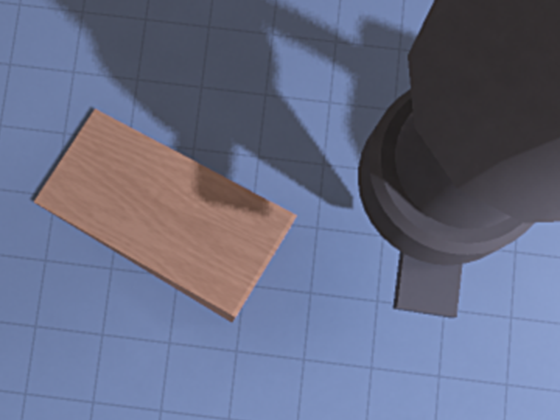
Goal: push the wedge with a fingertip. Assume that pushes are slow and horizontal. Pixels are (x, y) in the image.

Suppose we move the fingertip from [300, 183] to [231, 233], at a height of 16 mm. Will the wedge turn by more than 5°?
Yes
